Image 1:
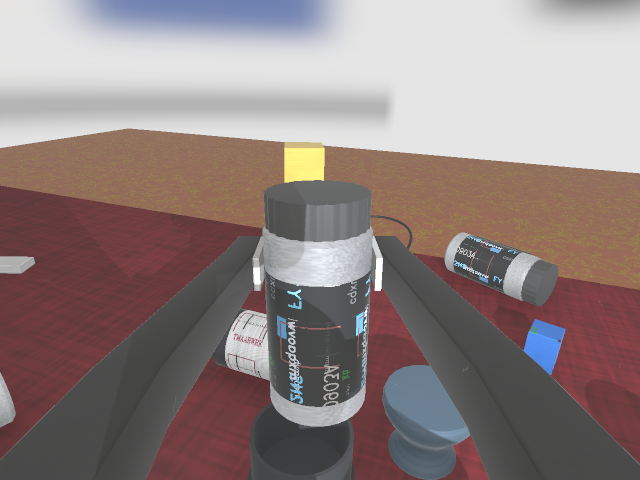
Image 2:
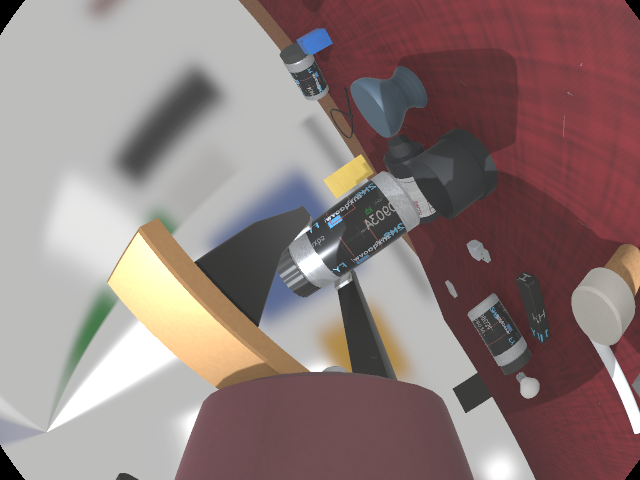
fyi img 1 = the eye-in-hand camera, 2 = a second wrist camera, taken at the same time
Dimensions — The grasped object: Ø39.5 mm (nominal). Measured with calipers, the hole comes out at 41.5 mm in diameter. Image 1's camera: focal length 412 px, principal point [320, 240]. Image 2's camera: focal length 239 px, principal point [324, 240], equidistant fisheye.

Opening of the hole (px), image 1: [302, 431]
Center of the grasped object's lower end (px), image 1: [317, 394]
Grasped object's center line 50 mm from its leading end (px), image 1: [317, 287]
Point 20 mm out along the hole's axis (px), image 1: [302, 395]
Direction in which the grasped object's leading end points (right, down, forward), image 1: [0.00, 0.94, 0.34]
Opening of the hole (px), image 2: [431, 189]
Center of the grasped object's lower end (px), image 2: [402, 196]
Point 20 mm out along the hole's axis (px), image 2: [406, 207]
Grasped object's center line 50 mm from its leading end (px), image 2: [337, 241]
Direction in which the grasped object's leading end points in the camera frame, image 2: [0.80, -0.56, -0.20]
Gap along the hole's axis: 17.7 mm
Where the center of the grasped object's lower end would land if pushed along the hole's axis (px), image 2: [424, 180]
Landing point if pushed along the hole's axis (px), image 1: [316, 425]

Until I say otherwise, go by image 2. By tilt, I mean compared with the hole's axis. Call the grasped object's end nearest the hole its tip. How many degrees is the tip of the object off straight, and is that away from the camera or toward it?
3°, toward the camera

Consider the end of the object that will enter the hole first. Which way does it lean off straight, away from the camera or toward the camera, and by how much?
Toward the camera, 3°

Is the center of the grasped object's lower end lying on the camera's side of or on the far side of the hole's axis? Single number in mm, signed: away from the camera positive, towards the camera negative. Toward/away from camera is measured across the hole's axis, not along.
+0.8
